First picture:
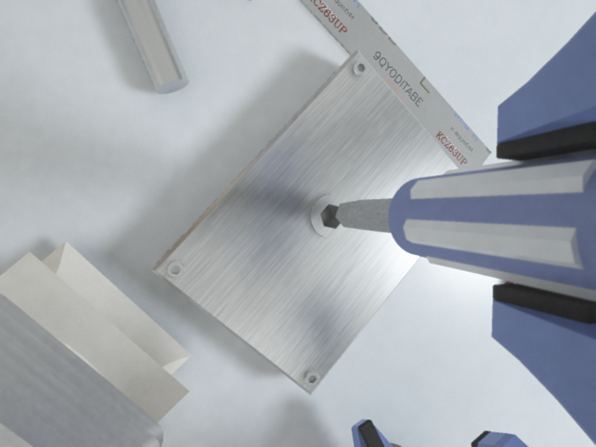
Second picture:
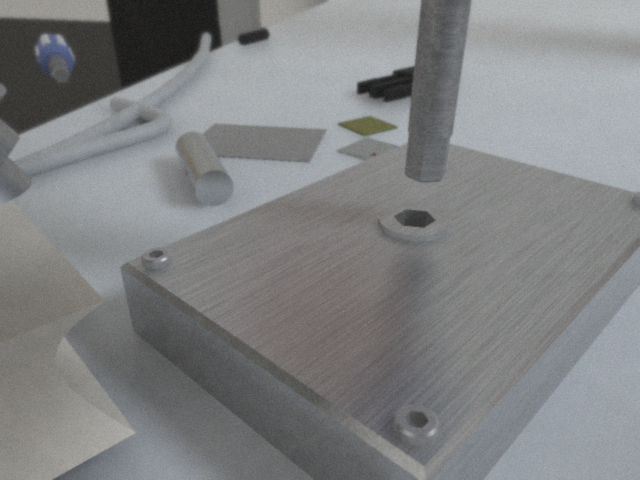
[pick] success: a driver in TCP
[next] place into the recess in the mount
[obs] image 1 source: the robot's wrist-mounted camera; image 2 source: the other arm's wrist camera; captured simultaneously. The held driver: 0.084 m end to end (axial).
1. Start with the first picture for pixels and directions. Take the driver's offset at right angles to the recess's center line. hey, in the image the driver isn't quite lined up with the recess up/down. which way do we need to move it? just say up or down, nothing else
down

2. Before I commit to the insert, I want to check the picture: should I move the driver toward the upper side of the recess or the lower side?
Move it toward the lower side in the picture.

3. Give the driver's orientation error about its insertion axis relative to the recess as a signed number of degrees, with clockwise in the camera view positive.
-23°

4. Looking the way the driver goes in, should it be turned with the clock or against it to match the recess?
With it

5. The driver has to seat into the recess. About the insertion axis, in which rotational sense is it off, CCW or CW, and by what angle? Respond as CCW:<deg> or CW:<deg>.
CCW:23

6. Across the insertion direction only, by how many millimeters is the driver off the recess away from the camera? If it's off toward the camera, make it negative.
+1.5 mm

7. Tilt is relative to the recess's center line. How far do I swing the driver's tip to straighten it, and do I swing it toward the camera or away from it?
2°, away from the camera

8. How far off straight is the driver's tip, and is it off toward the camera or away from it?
2°, toward the camera

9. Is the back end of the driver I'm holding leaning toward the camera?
No.
